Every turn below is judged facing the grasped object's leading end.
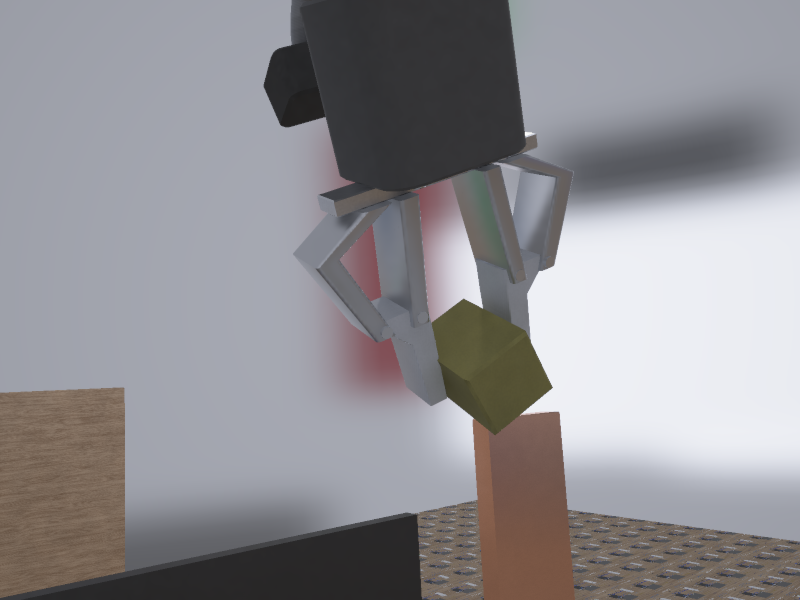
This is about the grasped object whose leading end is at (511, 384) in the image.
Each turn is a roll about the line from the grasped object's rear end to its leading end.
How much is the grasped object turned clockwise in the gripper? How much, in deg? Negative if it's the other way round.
-16.0
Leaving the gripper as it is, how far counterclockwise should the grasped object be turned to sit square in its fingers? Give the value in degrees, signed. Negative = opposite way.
-16.0
